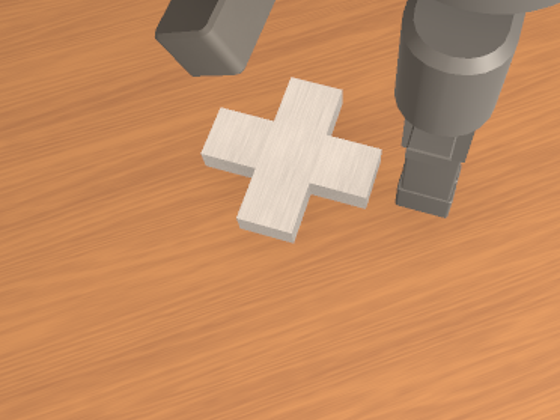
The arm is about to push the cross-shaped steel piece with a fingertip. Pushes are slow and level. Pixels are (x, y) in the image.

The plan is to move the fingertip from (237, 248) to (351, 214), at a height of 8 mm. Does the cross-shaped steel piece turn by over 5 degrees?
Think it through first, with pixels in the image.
In the image, it goes mostly right.
The center of mass is at (292, 157).
The push's line passes below the center of mass.
Pushing right, below the center of mass, turns it counterclockwise.
Answer: Yes
